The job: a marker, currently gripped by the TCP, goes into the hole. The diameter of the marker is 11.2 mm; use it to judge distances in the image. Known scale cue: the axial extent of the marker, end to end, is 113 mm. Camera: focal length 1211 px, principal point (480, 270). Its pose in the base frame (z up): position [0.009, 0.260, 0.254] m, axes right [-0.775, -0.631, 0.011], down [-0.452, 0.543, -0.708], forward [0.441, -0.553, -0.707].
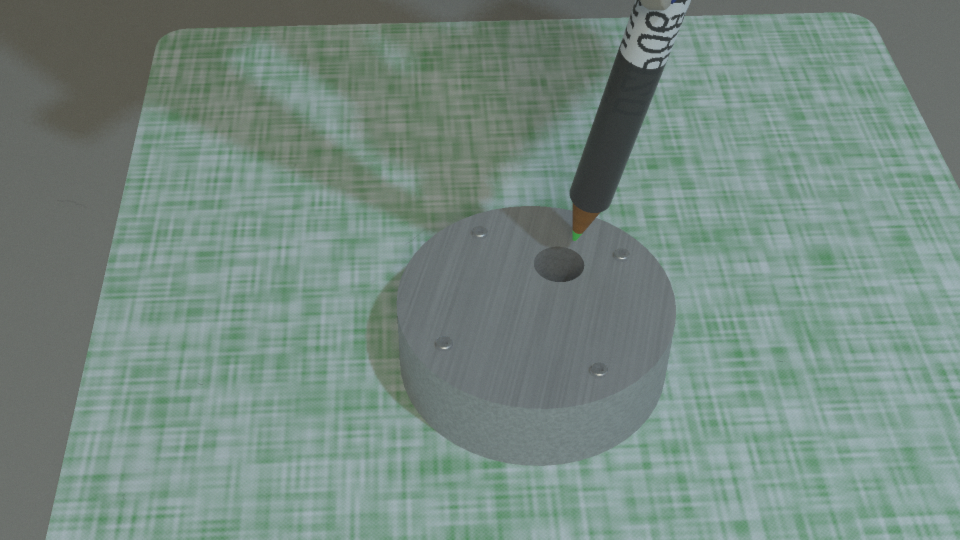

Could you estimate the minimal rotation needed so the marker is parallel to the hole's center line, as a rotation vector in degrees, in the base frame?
[1, 12, 0]
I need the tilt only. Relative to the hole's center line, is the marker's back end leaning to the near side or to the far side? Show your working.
If it were straight, the marker would be seen about 47° from end-on
It's seen about 40° from end-on
Its back end leans 47 - 40 = 7° to the near side, so its bottom points to the far side
Answer: near side
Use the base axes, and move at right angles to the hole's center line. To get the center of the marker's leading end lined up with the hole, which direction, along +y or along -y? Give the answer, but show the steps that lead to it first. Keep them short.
Move right ≈ -3.6 mm, along [-0.84, -0.54, 0.00]
Move to the far side ≈ -5.7 mm, along [0.54, -0.84, 0.00]
y: -3.6 × -0.54 + -5.7 × -0.84 = 6.7 mm
Answer: +y
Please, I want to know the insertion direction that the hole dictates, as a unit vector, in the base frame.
[0.00, 0.00, -1.00]
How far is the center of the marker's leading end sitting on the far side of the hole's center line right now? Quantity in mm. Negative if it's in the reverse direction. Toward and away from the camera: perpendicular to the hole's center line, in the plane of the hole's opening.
+5.7
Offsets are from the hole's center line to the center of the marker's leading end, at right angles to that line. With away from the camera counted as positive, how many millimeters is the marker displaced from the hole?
5.7 mm
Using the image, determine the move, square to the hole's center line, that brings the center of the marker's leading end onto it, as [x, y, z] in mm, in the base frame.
[0.0, 6.7, 0.0]
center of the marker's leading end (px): (574, 239)
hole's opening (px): (559, 264)
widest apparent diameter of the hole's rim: 51 px
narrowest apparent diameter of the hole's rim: 35 px
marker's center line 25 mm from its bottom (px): (596, 180)
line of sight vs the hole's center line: 45°
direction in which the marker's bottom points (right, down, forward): [-0.16, 0.58, 0.80]
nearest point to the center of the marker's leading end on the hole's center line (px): (559, 252)
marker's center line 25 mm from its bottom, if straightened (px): (580, 168)
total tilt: 12°
